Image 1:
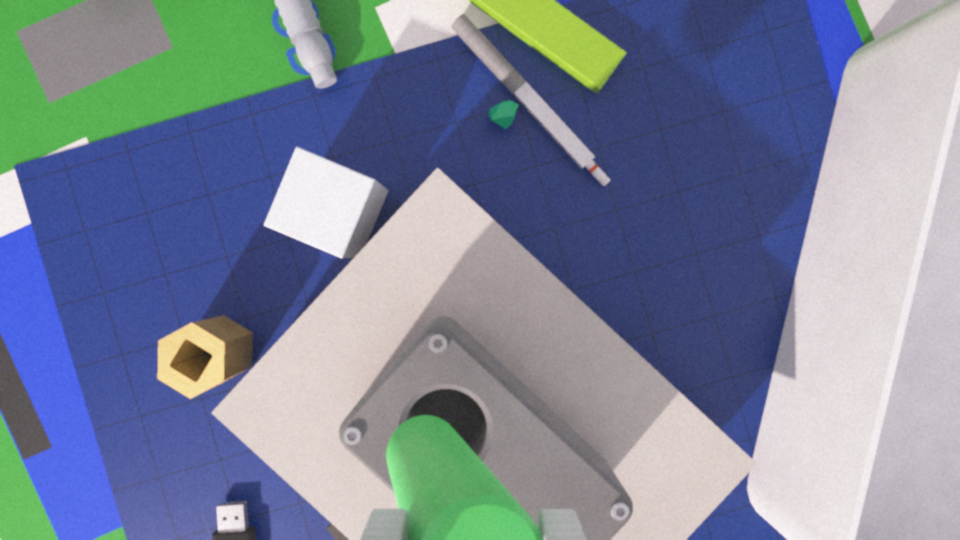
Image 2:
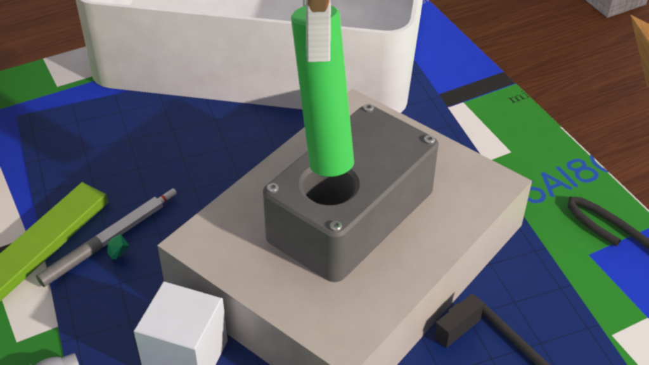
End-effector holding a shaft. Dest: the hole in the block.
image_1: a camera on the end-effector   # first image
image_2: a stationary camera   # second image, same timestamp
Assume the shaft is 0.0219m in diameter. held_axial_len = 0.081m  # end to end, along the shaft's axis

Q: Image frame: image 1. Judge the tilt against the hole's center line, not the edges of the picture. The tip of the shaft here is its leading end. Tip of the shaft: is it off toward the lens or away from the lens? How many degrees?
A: Away from the lens, 7.6°

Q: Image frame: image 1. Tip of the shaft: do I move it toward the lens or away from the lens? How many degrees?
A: Toward the lens, 7.6°

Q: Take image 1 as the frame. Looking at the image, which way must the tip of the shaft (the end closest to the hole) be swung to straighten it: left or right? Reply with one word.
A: right

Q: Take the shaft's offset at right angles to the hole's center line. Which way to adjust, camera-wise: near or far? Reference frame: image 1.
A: Near.

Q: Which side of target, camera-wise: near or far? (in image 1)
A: Far.

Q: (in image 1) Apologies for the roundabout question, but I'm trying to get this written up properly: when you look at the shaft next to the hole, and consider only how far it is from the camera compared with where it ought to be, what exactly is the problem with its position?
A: It's too far from the camera

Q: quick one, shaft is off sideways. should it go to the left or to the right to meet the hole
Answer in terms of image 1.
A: to the right

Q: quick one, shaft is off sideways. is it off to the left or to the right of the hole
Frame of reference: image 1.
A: to the left

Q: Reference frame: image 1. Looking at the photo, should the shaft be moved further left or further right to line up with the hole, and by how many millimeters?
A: Further right, 5 mm
